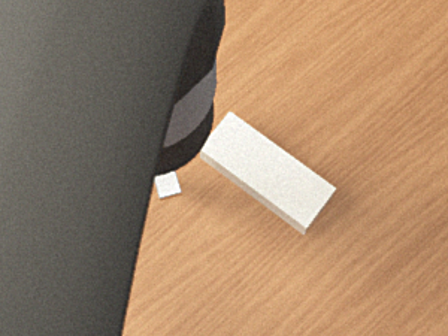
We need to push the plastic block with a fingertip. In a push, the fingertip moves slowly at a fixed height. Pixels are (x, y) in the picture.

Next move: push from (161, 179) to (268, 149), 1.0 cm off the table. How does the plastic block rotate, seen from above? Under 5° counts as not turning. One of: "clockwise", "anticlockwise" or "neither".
clockwise
